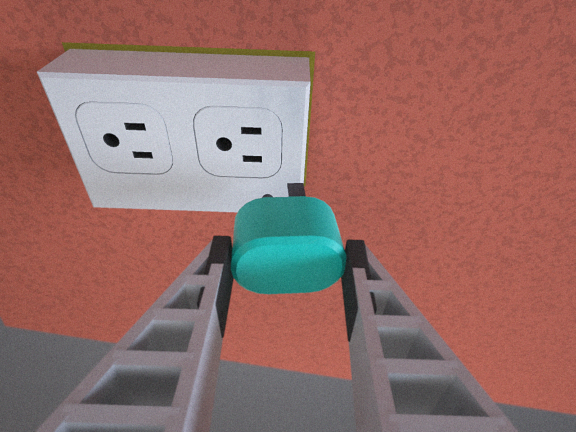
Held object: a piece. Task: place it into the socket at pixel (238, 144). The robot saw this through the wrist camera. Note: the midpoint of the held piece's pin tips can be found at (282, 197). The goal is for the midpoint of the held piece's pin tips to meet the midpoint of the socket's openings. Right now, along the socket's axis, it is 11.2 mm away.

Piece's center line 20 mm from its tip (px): (285, 227)
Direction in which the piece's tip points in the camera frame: [-0.07, -0.57, 0.82]
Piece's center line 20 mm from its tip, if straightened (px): (280, 232)
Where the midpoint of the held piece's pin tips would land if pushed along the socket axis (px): (282, 181)

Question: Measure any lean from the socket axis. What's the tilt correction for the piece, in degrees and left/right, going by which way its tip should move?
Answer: 4° right

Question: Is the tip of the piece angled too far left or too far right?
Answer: Too far left

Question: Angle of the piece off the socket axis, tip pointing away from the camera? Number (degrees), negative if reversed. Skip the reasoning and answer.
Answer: 7

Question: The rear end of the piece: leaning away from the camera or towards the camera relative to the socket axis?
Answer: Towards

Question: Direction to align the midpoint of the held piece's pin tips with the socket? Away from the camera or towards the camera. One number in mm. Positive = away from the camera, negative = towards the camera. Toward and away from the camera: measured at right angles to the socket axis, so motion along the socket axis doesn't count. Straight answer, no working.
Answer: -14.7

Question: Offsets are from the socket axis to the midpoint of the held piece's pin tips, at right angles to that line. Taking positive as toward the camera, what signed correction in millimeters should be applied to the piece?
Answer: +14.7 mm
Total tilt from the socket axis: 8°
